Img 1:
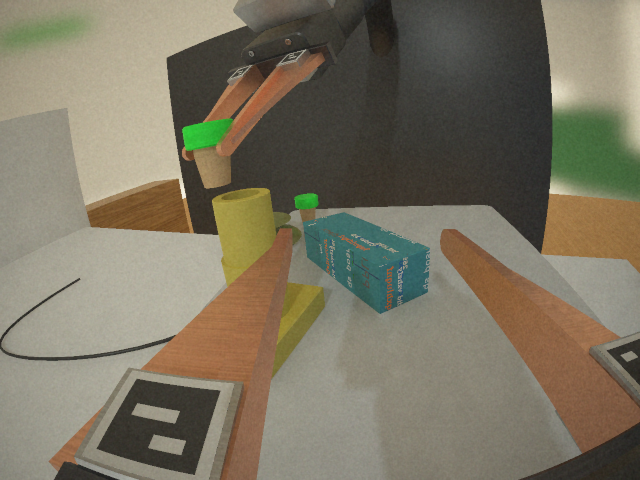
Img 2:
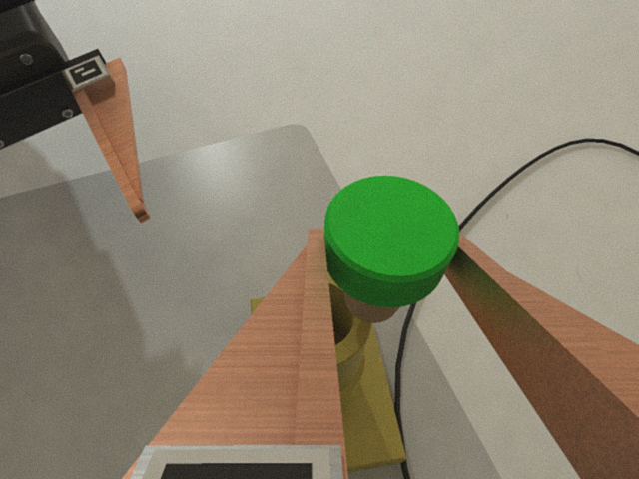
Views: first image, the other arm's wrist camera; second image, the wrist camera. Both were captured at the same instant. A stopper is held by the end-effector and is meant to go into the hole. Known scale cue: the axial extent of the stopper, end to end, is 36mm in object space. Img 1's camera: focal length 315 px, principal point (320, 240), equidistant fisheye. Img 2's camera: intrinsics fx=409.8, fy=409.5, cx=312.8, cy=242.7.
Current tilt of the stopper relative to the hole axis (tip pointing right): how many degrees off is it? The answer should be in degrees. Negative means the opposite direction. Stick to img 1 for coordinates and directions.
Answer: 0.8
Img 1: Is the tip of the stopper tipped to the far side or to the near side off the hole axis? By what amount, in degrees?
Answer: Far side, 0.7°
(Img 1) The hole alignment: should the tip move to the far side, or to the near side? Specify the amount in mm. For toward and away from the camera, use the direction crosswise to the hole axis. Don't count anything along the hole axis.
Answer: Near side, 11 mm
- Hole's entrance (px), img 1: (240, 194)
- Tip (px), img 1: (217, 184)
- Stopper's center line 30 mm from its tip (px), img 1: (209, 133)
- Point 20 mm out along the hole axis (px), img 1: (235, 159)
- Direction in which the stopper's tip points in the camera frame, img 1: [0.11, 0.92, 0.37]
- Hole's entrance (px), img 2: (317, 313)
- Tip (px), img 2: (371, 297)
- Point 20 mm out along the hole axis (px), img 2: (318, 282)
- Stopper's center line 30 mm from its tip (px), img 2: (387, 238)
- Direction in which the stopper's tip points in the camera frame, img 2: [0.00, 0.57, 0.82]
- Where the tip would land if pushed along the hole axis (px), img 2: (369, 306)
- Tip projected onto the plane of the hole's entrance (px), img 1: (219, 195)
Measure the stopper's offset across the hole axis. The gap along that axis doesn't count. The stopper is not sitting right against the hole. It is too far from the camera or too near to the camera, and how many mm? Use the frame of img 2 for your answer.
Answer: Too far from the camera, by 5 mm.
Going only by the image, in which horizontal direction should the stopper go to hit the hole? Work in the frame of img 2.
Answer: Leftward
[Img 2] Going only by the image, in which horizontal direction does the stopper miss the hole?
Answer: Rightward
